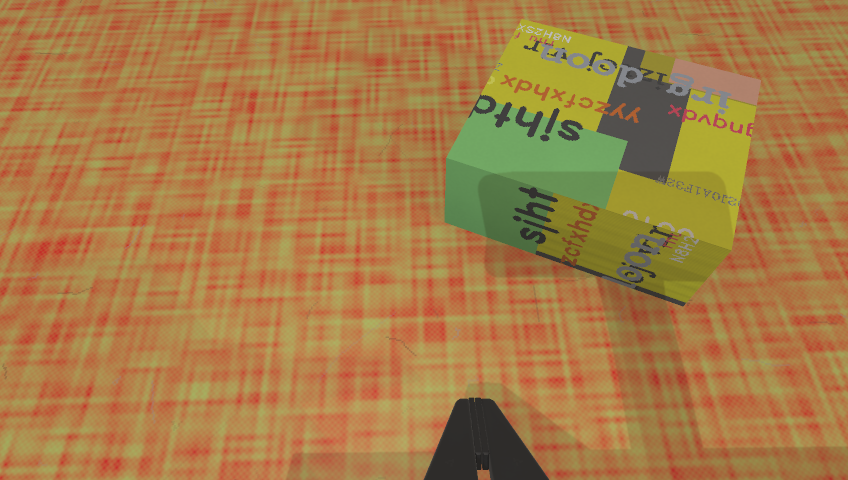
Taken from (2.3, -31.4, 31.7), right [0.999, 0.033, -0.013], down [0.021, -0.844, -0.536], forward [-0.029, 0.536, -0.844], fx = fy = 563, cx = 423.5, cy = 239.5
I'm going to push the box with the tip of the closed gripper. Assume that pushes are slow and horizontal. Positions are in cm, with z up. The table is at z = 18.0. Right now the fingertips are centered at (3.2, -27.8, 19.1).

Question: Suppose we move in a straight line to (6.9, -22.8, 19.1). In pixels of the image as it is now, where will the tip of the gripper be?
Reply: (610, 226)

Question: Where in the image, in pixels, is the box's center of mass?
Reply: (597, 153)

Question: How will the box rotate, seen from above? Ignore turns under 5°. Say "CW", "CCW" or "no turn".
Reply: CCW

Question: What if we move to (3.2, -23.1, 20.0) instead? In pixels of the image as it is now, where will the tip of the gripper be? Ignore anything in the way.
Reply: (474, 211)

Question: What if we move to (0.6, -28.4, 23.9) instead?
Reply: (321, 349)
